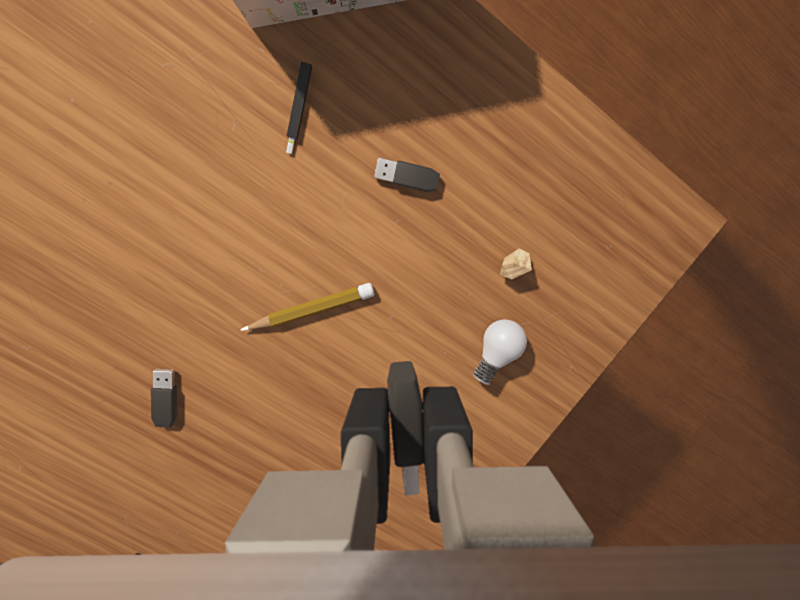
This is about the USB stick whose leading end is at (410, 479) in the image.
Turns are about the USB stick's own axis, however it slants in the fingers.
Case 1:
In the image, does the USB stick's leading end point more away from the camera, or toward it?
away

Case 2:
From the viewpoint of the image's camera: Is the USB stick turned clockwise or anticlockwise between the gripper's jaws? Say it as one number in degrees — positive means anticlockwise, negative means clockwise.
5

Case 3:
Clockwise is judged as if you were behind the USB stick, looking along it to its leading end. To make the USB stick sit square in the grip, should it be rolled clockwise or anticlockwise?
clockwise
